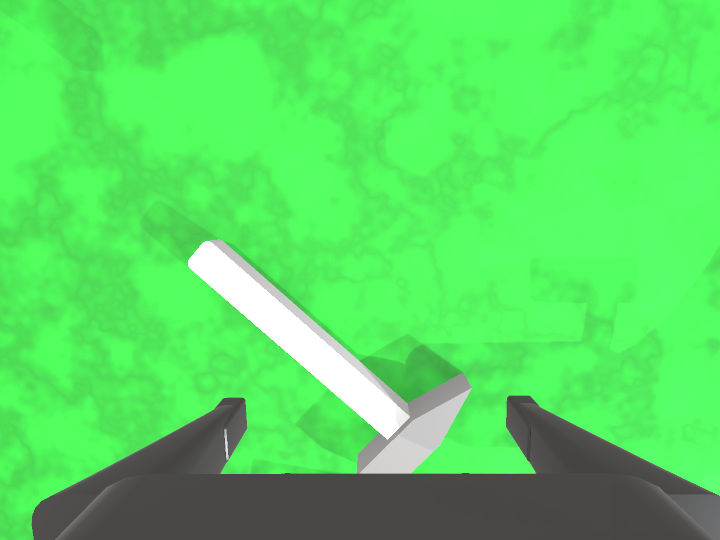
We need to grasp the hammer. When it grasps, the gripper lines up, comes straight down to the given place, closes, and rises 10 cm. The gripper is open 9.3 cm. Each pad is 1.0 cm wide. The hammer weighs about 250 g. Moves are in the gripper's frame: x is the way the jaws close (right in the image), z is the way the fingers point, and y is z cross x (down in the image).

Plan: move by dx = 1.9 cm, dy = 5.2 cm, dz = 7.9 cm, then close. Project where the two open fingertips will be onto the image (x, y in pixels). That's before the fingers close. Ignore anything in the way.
[327, 429] and [488, 428]

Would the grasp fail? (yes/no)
no

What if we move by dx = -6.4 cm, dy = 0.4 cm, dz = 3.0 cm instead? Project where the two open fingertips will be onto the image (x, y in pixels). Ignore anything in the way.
[128, 388] and [335, 386]

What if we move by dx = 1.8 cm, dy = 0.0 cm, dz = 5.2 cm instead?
[317, 360] and [507, 358]

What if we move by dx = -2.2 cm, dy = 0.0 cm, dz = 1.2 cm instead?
[201, 399] and [439, 397]

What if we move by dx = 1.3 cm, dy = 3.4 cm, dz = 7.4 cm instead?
[315, 404] and [482, 402]

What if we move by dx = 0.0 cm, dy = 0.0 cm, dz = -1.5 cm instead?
[231, 438] and [522, 437]

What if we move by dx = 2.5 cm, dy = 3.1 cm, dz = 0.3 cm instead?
[319, 486] and [569, 485]

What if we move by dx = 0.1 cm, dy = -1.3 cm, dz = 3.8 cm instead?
[273, 344] and [479, 342]

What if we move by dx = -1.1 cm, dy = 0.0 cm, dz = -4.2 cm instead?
[152, 496] and [520, 496]
